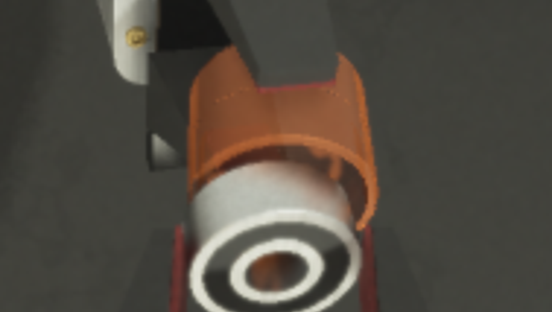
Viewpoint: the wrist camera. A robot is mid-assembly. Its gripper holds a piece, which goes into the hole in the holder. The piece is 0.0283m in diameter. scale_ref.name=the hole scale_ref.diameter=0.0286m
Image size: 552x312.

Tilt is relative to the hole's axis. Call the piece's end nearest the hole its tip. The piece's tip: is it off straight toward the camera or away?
Away, by 3°.
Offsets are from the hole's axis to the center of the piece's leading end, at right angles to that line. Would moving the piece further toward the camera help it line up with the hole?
Yes
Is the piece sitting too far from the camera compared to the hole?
Yes
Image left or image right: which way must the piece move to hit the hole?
Image right
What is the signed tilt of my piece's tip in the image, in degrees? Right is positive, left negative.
-7°
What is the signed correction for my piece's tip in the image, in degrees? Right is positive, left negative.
7°
